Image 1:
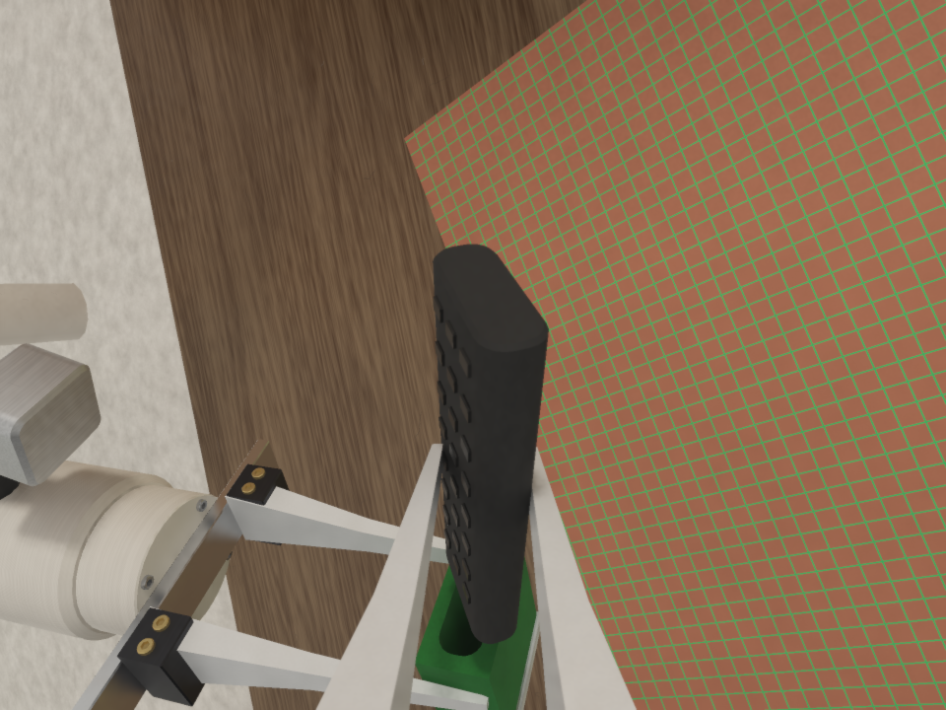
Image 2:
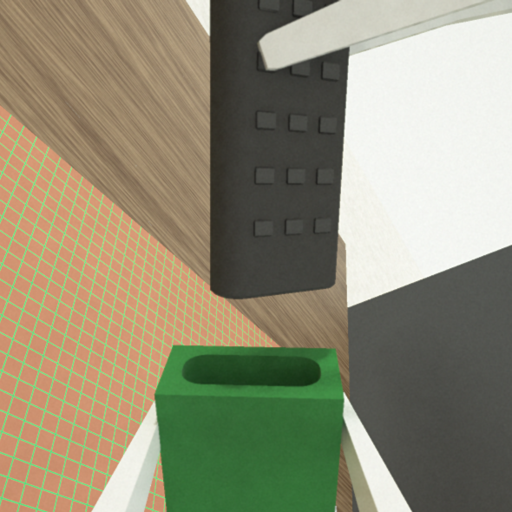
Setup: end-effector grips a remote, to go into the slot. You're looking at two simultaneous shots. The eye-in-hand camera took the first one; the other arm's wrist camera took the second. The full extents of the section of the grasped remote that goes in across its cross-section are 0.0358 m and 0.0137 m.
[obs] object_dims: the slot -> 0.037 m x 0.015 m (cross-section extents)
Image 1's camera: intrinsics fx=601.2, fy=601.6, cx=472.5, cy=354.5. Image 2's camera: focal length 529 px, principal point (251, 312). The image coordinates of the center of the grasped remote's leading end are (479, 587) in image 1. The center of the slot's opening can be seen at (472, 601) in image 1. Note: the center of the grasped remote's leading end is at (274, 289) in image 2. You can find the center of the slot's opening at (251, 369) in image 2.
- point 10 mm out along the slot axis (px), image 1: (466, 584)
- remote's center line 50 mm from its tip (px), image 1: (482, 486)
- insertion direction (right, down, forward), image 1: [0.18, 0.79, 0.58]
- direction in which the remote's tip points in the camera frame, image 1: [0.00, 0.76, 0.65]
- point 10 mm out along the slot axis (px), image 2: (250, 336)
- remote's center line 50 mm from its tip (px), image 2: (281, 85)
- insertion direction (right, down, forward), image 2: [0.01, 0.90, 0.44]
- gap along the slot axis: 20 mm
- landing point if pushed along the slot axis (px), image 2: (274, 354)
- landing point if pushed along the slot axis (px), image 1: (490, 622)

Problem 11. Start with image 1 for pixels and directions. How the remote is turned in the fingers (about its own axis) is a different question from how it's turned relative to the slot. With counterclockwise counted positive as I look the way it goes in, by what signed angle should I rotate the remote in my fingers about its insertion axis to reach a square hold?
-21°

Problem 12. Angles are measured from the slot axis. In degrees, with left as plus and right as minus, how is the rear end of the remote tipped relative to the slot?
-9°

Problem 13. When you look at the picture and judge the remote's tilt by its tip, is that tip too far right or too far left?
The tip is too far left.

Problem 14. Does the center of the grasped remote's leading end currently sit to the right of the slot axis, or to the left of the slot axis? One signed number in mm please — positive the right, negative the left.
4

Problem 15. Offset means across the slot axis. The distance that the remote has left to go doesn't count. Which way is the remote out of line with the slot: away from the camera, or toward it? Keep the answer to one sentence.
It is out of line toward the camera.

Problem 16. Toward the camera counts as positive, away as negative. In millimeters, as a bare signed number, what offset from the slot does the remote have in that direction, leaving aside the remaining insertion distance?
9

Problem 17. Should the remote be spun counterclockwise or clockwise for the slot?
Clockwise

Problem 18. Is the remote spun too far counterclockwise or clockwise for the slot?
Counterclockwise

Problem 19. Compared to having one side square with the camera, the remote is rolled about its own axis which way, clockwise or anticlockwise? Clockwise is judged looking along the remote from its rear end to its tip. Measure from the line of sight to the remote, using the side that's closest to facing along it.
anticlockwise

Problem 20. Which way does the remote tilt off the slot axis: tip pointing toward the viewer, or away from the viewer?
away

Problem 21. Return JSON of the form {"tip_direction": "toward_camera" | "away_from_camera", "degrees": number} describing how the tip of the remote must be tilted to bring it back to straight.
{"tip_direction": "toward_camera", "degrees": 7}
